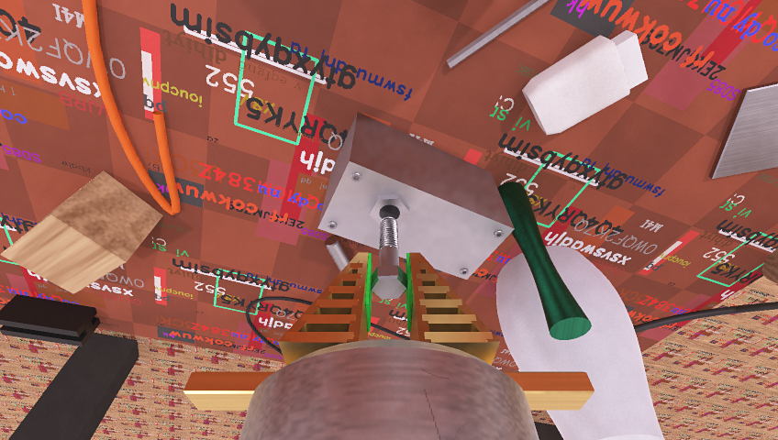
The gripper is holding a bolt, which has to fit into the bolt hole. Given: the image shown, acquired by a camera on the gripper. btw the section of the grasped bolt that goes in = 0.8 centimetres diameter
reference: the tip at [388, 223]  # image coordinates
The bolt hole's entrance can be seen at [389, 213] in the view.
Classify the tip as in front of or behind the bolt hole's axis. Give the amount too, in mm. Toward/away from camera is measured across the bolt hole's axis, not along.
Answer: behind, 0.6 mm
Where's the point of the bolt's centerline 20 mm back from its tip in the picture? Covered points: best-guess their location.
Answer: [388, 256]
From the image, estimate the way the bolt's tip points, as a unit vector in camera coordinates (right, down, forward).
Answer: [0.00, -0.63, 0.77]
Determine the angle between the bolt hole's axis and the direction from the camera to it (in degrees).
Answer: 38.3°
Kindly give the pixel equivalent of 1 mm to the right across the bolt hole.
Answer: 2.2
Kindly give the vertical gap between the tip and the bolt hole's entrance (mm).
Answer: 6.4 mm
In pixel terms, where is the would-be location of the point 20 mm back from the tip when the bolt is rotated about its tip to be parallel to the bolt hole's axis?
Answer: [388, 256]
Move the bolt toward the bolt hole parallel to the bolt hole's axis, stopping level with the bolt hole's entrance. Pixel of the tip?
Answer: [388, 214]
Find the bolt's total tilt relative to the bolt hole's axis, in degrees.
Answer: 0.2°
